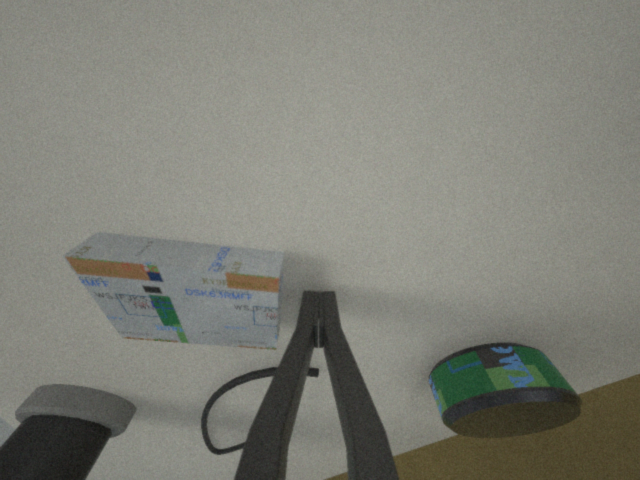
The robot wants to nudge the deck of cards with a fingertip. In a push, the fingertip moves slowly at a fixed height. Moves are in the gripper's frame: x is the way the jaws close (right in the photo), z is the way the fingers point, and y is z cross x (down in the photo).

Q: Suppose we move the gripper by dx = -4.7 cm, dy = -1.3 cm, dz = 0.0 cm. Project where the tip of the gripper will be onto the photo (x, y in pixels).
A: (231, 286)

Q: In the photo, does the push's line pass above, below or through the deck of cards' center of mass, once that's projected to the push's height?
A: Above it

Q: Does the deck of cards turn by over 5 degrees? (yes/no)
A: yes
